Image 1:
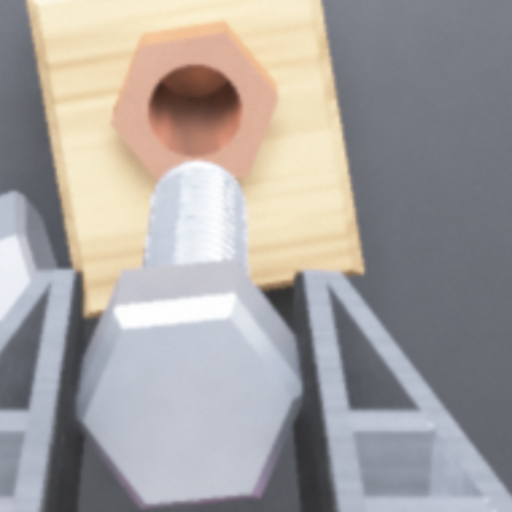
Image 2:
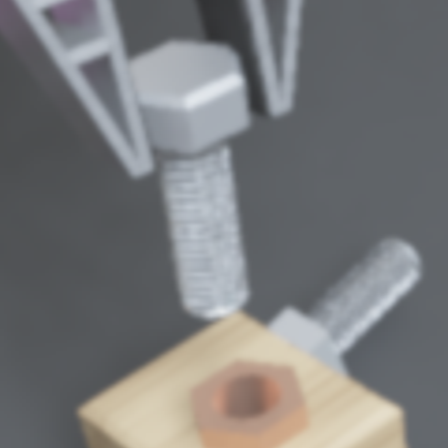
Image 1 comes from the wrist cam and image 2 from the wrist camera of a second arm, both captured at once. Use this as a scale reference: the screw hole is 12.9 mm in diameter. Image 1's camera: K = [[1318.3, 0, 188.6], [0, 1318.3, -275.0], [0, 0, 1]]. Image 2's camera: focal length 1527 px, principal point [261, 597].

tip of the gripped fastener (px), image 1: [198, 207]
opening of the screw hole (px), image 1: [195, 110]
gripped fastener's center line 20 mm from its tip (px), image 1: [194, 285]
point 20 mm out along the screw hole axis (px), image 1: [195, 168]
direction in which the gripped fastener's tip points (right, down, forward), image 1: [0.03, -0.05, 1.00]
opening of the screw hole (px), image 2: [246, 396]
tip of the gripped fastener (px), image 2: [214, 298]
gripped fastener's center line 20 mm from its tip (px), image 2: [199, 199]
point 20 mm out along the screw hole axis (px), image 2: [230, 308]
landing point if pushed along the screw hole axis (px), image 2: [231, 383]
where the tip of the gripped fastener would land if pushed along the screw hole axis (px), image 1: [197, 148]

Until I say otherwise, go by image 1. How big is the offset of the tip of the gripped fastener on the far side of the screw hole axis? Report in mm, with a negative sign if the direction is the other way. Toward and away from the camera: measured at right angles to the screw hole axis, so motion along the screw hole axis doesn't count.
5

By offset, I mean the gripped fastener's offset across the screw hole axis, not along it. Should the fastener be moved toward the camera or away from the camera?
toward the camera

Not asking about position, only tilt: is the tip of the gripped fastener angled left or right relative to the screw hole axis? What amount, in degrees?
1.8° right

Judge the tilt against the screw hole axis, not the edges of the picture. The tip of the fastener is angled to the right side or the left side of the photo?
It is angled to the right side.

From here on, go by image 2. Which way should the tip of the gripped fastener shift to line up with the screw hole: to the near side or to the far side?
near side

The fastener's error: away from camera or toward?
Away from the camera.
